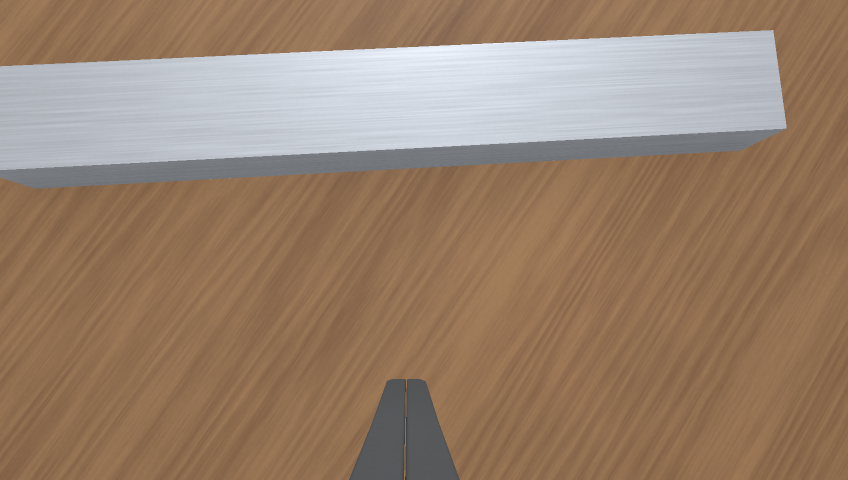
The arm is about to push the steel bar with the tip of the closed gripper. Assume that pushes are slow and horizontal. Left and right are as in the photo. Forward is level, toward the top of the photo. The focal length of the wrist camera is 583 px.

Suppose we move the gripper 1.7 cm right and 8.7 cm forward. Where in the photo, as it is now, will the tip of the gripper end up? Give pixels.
[479, 6]

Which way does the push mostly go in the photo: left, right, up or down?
up

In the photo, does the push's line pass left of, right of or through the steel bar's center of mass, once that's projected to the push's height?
Right of it

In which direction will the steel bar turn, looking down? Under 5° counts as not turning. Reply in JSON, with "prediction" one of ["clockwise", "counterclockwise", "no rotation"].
{"prediction": "counterclockwise"}
